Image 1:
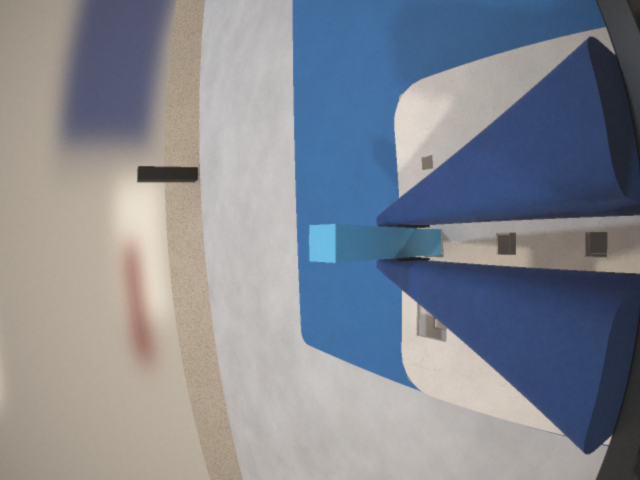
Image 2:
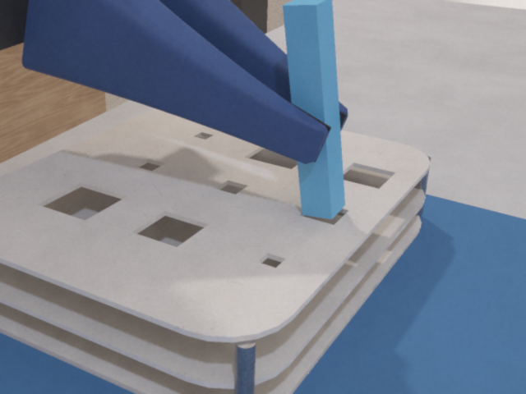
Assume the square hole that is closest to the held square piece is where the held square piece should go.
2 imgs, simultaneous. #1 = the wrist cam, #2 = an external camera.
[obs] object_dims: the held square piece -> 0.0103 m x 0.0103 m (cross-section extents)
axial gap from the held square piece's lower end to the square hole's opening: 1 mm
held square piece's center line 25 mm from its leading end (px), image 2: x=318, y=136
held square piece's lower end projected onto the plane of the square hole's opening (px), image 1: x=431, y=242
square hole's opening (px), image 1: x=431, y=243
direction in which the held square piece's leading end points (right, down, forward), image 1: [0.71, 0.00, 0.70]
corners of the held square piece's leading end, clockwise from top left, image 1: x=419, y=230, x=440, y=229, x=440, y=254, x=419, y=253
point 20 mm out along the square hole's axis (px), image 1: x=402, y=246
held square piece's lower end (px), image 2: x=323, y=210
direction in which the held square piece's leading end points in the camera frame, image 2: [0.11, 0.90, 0.43]
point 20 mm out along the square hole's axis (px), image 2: x=329, y=154
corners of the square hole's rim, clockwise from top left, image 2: x=299, y=215, x=315, y=201, x=348, y=210, x=333, y=224
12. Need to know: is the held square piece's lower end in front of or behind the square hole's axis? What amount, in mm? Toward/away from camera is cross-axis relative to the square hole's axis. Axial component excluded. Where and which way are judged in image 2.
0 mm
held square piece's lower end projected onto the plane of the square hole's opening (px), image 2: x=323, y=213
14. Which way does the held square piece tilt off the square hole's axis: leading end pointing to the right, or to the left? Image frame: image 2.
right
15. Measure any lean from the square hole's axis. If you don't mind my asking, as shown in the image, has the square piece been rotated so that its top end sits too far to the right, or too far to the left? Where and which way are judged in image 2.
Its top end sits 8° too far to the left.
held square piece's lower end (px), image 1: x=430, y=242
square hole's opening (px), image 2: x=324, y=212
